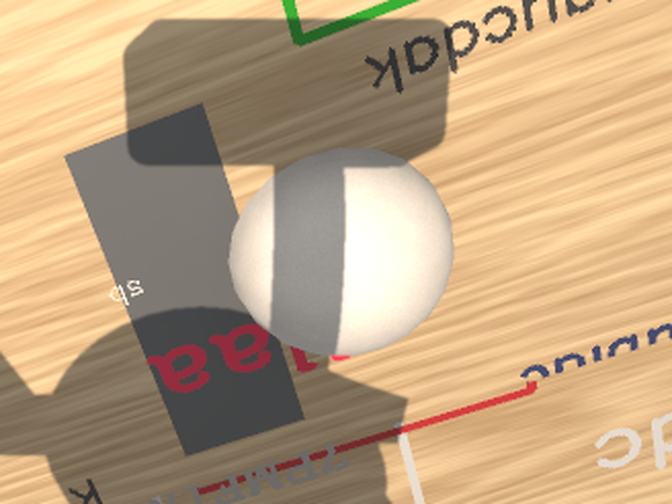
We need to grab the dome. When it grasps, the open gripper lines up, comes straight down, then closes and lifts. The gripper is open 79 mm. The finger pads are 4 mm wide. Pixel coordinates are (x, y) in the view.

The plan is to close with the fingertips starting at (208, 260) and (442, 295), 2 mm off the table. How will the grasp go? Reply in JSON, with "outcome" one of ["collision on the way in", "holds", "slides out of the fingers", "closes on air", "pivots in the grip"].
{"outcome": "holds"}
